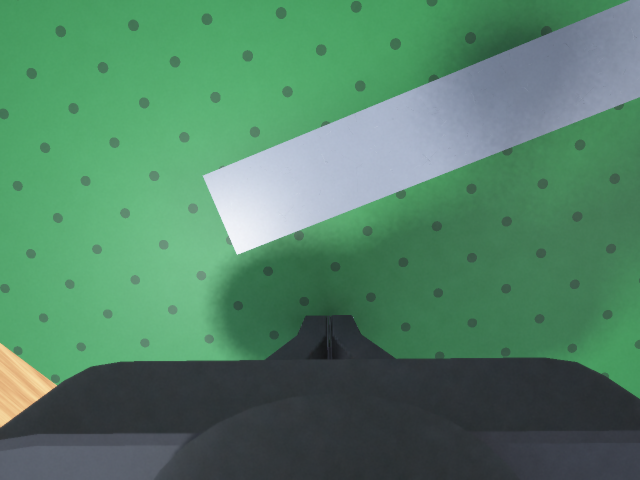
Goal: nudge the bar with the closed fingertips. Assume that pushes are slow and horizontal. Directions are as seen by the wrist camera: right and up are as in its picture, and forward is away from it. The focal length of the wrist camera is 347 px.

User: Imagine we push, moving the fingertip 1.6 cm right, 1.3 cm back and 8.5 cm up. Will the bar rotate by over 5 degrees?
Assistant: Yes.

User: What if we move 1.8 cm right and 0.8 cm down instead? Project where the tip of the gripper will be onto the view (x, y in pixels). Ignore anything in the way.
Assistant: (370, 354)

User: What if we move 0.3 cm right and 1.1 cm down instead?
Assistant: (335, 363)
